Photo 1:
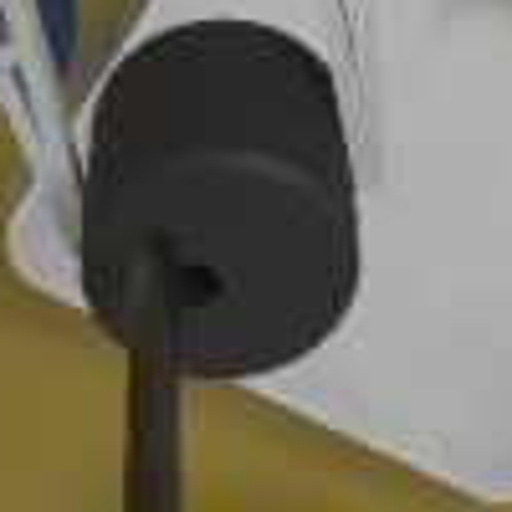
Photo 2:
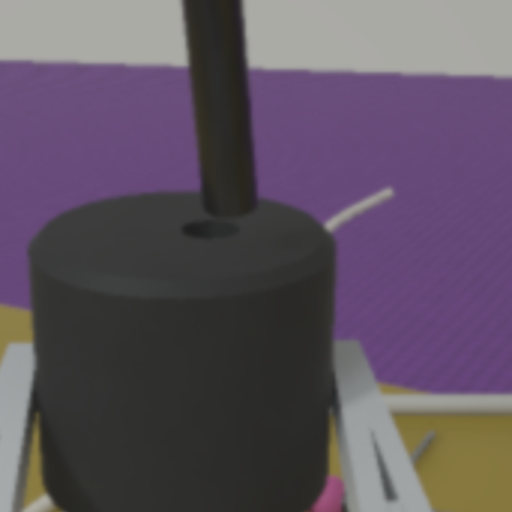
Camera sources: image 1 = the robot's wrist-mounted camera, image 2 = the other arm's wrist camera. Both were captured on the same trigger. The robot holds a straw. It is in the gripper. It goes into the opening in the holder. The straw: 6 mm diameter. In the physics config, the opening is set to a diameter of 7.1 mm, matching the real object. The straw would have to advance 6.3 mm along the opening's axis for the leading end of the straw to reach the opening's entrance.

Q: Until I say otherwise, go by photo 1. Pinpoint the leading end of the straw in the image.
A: (155, 252)
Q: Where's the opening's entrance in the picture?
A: (193, 285)
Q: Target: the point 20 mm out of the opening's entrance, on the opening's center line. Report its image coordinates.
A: (191, 386)
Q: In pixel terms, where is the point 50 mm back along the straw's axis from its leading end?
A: (153, 443)
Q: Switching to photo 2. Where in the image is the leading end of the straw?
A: (230, 203)
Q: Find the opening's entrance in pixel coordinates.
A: (210, 229)
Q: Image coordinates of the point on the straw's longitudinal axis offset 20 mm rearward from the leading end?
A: (214, 27)
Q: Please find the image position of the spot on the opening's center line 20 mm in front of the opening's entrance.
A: (209, 60)
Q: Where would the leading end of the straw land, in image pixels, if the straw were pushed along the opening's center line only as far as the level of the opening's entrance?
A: (230, 259)
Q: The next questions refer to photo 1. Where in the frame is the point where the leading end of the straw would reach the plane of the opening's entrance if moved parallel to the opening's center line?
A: (157, 221)
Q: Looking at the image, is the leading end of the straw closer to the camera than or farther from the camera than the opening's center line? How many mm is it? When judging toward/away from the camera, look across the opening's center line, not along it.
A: closer, 9.8 mm
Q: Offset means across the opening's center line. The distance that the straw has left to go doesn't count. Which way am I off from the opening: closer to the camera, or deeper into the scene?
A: Closer to the camera.
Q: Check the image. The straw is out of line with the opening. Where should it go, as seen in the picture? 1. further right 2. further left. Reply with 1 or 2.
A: 1
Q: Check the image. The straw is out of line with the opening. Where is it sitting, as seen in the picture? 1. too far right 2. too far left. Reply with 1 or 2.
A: 2
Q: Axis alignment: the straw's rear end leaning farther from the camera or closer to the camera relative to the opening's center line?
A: closer
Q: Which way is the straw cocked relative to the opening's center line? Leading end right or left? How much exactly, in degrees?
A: left, 1 degree
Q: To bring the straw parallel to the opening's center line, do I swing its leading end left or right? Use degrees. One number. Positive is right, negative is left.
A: +1
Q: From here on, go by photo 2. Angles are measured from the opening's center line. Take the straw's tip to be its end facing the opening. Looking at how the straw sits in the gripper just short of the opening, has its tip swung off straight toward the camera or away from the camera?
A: Its tip has swung 14° away from the camera.
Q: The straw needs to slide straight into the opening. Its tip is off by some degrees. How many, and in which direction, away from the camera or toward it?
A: 14 degrees, away from the camera.
